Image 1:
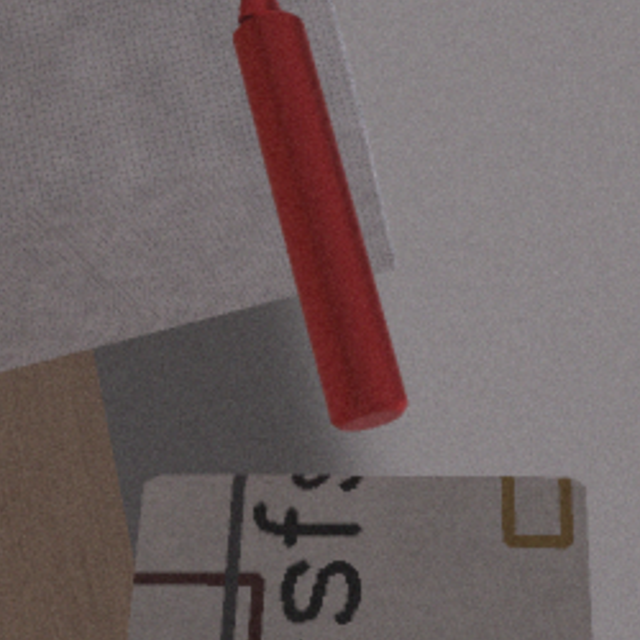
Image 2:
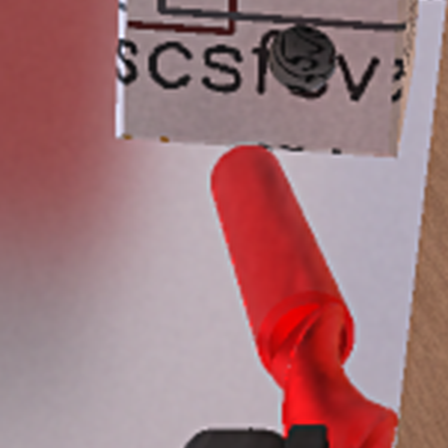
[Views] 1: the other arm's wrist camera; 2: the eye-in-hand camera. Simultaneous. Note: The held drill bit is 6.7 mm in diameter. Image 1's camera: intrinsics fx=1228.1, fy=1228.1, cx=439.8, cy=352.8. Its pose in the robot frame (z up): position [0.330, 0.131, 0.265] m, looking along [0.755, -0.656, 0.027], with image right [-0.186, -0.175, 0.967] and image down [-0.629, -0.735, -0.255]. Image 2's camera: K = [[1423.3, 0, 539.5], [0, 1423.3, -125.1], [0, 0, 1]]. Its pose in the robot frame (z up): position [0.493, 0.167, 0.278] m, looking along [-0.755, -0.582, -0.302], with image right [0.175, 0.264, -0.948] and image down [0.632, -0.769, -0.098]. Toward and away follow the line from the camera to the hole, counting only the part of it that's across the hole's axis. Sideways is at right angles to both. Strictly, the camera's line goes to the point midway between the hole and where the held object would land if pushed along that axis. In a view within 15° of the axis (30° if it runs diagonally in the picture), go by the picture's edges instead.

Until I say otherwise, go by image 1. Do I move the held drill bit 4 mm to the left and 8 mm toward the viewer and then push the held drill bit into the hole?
No. Tilt the held drill bit's back end 16 degrees to the right and 7 degrees away from the viewer, pivoting on its leading end. Then make that move, and slide it straight in.
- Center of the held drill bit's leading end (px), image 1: (372, 421)
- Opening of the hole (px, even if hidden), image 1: (317, 521)
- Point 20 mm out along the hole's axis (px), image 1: (328, 279)
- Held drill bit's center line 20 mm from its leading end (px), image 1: (314, 206)
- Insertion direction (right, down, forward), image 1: [-0.01, 0.92, -0.39]
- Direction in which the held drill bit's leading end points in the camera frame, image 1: [0.27, 0.93, -0.25]
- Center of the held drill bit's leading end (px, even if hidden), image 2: (246, 177)
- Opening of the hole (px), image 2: (302, 58)
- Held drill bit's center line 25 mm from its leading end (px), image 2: (282, 273)
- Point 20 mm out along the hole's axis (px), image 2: (270, 136)
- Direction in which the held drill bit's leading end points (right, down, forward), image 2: [-0.31, -0.09, 0.95]
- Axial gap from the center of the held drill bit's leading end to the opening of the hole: 11 mm
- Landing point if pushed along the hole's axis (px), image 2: (265, 133)
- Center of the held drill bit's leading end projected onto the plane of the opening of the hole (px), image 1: (368, 549)
